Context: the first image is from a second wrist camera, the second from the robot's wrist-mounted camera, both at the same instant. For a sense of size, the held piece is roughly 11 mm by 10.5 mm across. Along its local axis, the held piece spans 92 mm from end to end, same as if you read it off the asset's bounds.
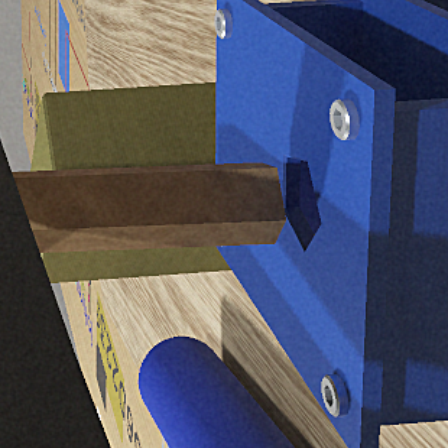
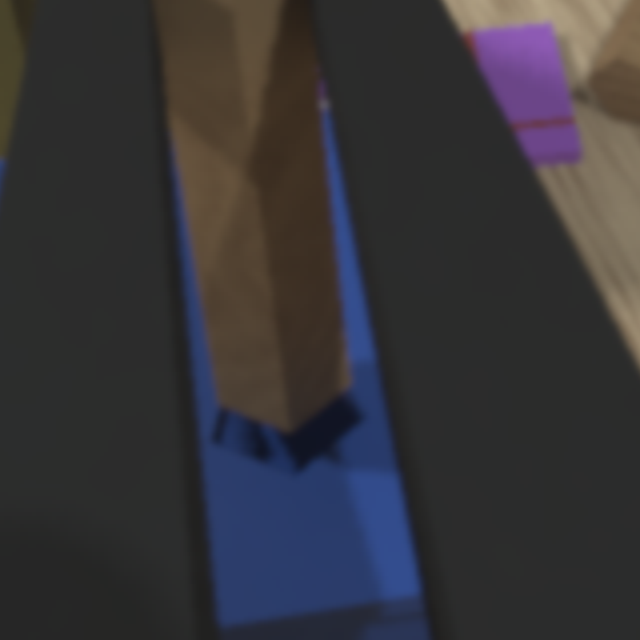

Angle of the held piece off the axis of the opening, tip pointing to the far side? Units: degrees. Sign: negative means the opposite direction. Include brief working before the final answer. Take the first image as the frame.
Tip at (271, 200)
30 mm back along its center line: (49, 208)
If it were straight, that would be at (51, 215)
The difference has a component of 1.2 px to the far side
At about 0.92 px/mm, that's 1.2 / 0.92 = 1.3 mm
Its rear end leans asin(1.3 / 30) = 2° that way, so its tip points to the near side
=> -2
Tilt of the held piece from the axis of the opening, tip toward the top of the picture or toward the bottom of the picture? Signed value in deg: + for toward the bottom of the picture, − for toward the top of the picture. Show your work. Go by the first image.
Tip at (271, 200)
30 mm back along its center line: (49, 208)
If it were straight, that would be at (51, 215)
The difference has a component of 6.9 px toward the top of the picture
At about 7.7 px/mm, that's 6.9 / 7.7 = 0.9 mm
Its rear end leans asin(0.9 / 30) = 2° that way, so its tip points toward the bottom of the picture
=> 2
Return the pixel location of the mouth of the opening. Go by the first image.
(299, 199)
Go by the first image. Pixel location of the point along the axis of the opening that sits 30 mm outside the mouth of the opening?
(79, 214)
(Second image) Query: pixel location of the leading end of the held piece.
(282, 377)
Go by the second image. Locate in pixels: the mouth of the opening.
(286, 408)
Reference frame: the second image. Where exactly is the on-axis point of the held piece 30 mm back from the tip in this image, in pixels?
(244, 99)
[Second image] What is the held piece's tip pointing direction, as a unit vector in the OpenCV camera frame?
[0.09, 0.80, 0.59]
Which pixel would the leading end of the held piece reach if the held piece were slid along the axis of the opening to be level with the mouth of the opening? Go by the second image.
(286, 406)
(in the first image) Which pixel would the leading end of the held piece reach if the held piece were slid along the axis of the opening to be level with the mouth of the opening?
(298, 198)
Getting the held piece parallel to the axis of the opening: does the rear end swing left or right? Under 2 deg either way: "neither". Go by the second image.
neither
